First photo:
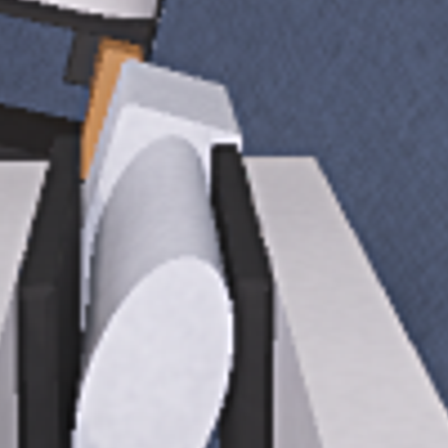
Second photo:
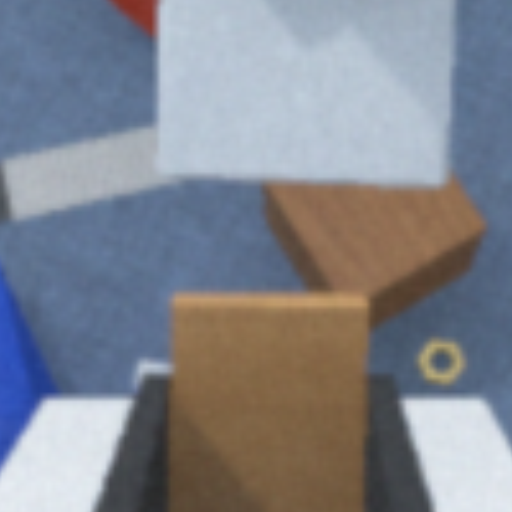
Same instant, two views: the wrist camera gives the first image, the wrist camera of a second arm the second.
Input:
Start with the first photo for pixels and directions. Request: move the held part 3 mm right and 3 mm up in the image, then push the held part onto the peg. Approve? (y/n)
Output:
No. That move goes the wrong way. Twist the held part 4° counterclockwise, as seen from its rear end. Move the held part 3 mm left and 3 mm up in the image. Then slide it straight on.
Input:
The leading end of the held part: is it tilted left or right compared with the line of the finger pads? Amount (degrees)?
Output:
1° left
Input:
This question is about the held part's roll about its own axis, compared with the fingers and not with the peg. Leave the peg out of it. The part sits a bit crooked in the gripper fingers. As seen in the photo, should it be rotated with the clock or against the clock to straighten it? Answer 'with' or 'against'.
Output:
against
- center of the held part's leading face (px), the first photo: (145, 170)
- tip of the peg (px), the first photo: (107, 117)
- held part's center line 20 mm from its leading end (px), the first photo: (148, 253)
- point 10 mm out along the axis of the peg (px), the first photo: (104, 146)
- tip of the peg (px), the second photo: (270, 300)
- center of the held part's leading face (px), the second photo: (305, 174)
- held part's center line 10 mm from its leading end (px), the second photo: (310, 14)
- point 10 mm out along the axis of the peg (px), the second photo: (274, 136)
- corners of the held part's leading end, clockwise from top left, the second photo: (155, 177), (175, 160), (440, 170), (446, 188)
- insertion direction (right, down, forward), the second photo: [-0.04, 0.99, 0.15]
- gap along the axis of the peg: 7 mm
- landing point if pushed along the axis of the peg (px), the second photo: (302, 287)
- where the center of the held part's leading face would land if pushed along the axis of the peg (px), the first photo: (145, 148)
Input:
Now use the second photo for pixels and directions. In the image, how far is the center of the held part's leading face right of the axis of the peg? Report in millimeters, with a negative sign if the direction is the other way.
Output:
+2
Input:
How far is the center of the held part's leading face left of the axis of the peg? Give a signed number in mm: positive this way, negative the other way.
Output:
-2
